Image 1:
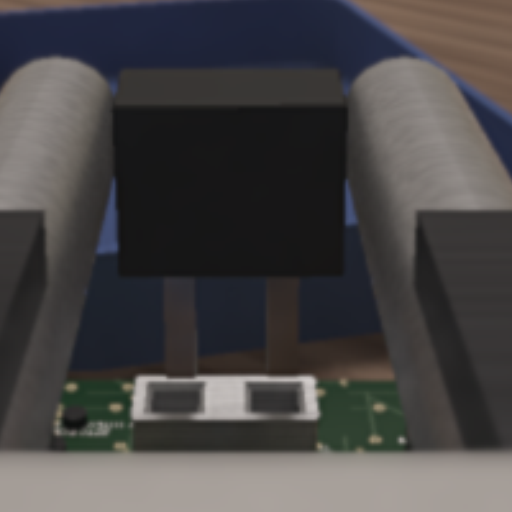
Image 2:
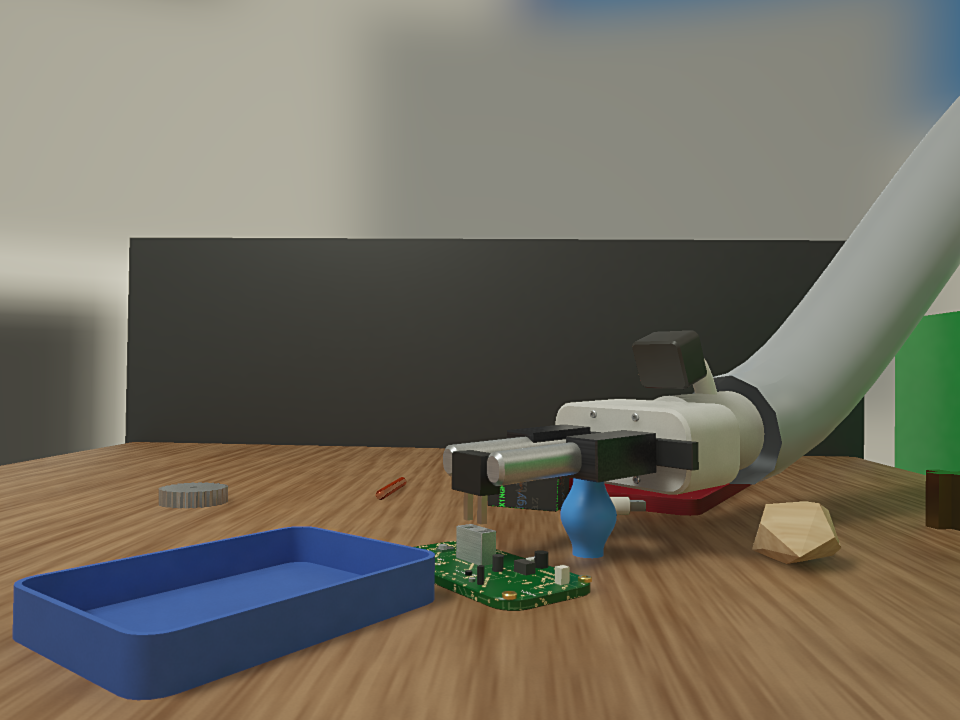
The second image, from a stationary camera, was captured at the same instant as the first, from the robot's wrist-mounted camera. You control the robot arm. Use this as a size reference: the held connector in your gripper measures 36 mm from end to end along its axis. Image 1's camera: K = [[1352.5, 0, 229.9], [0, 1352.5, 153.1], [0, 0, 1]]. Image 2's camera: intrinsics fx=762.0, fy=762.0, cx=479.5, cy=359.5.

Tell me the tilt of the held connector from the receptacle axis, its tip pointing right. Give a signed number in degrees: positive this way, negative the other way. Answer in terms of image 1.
0
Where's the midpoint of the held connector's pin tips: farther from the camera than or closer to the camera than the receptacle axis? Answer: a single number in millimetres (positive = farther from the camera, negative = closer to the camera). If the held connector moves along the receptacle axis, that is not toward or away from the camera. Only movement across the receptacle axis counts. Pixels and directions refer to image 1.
0.3
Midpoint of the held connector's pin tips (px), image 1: [231, 370]
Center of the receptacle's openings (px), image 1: [224, 397]
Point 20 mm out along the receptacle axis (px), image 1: [224, 246]
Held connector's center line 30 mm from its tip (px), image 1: [230, 135]
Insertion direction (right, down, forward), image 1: [0.00, 0.93, 0.36]
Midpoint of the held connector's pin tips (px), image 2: [474, 521]
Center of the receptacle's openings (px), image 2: [476, 528]
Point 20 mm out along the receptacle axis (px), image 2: [476, 490]
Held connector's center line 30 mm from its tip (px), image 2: [476, 463]
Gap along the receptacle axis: 3.5 mm
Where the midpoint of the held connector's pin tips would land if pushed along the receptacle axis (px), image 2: [474, 528]
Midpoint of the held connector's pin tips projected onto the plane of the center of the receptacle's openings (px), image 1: [231, 396]
